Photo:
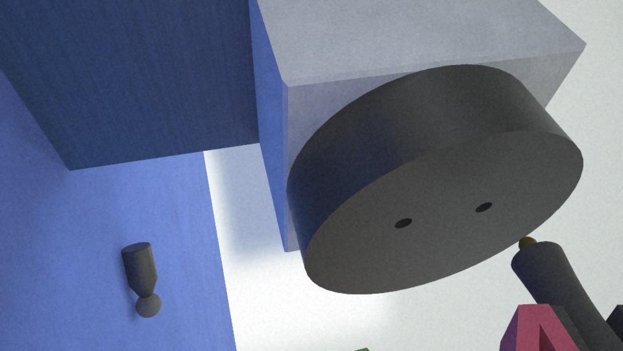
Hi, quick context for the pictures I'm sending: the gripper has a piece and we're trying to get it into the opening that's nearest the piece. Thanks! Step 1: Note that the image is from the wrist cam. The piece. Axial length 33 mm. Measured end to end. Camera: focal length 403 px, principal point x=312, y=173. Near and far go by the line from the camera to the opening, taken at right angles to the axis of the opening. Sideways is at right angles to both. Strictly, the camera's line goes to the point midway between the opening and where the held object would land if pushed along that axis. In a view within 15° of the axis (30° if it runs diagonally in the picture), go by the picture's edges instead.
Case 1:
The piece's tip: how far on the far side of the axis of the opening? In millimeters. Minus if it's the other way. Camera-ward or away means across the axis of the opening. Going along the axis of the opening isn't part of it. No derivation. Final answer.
-0.2
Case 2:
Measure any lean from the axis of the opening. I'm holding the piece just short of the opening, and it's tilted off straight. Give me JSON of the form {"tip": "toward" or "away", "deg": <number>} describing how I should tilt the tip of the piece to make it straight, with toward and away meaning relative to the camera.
{"tip": "toward", "deg": 21}
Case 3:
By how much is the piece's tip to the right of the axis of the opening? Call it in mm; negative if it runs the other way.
+3.7
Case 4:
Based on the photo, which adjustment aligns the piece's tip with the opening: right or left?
left
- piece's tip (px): x=525, y=241
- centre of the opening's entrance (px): x=483, y=207
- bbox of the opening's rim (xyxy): [475, 202, 492, 212]
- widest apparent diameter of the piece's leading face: 14 px
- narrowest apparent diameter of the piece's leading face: 8 px
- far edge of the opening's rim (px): x=485, y=210
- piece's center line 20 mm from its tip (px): x=577, y=324
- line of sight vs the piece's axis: 52°
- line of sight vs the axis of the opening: 67°
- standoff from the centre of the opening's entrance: 11.0 mm
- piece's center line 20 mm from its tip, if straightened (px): x=586, y=335
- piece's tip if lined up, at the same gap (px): x=508, y=249
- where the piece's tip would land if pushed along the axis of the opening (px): x=498, y=199
